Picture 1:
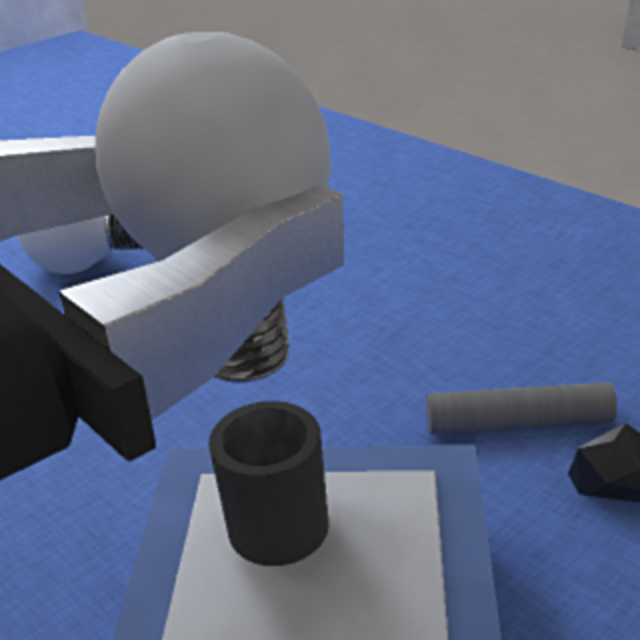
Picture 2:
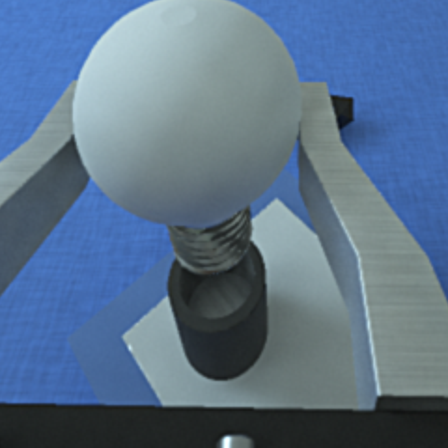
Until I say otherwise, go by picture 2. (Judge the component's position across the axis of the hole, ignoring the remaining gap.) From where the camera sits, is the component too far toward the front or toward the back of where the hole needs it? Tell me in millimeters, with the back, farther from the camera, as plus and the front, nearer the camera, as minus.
-3.8 mm
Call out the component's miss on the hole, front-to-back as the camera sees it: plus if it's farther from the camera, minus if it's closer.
-3.8 mm
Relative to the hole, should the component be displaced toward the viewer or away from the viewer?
Away from the viewer
